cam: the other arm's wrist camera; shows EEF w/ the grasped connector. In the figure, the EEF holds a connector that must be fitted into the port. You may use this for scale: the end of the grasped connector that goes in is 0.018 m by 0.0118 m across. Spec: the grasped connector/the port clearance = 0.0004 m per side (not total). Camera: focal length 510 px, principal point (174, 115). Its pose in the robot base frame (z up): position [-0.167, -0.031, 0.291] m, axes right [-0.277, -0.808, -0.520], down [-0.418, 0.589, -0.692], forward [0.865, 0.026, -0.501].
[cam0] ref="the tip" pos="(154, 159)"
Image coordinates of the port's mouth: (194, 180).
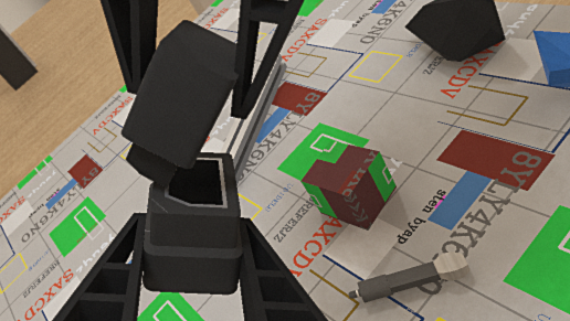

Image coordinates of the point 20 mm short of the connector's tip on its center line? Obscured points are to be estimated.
(186, 91)
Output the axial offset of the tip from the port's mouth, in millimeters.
4 mm
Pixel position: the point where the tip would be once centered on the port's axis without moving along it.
(195, 168)
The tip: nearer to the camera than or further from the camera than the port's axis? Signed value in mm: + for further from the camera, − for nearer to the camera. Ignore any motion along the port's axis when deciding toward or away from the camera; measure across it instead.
3
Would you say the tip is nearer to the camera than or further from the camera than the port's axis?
Further
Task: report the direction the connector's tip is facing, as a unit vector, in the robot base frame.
[0.16, 0.79, -0.59]
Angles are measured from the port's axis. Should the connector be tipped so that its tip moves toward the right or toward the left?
Its tip should move toward the right.
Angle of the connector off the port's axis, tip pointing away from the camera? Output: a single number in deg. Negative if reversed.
1
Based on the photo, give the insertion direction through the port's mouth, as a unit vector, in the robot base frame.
[0.05, 0.57, -0.82]
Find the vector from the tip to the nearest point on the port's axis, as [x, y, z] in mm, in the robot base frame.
[-5.9, -7.0, -5.1]
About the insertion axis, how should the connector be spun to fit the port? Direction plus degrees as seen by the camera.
CCW 14°
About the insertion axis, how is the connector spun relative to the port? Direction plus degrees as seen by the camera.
CW 14°
